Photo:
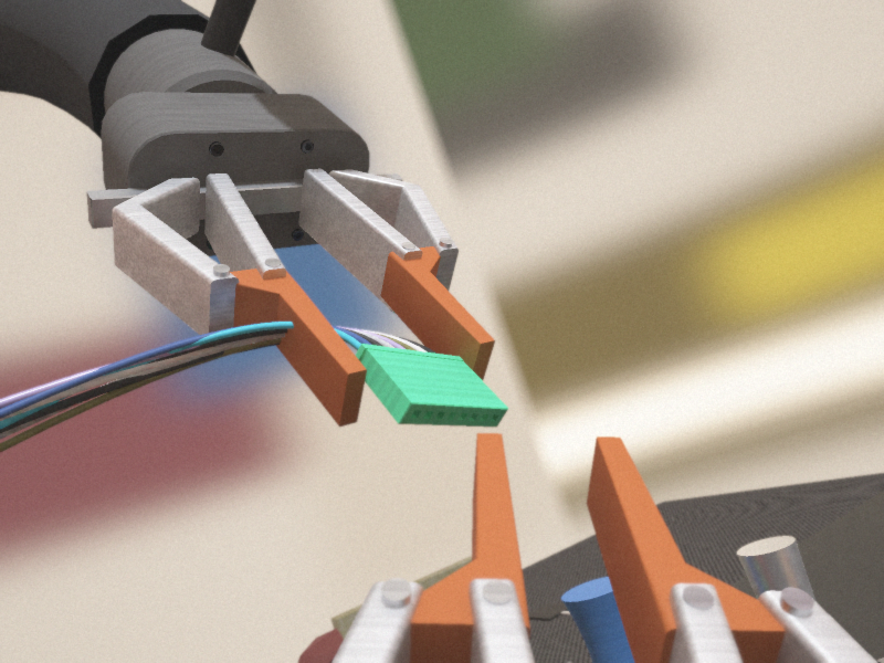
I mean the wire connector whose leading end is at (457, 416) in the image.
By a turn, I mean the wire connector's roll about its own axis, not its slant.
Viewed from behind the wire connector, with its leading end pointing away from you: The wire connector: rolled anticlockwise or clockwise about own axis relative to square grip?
Anticlockwise
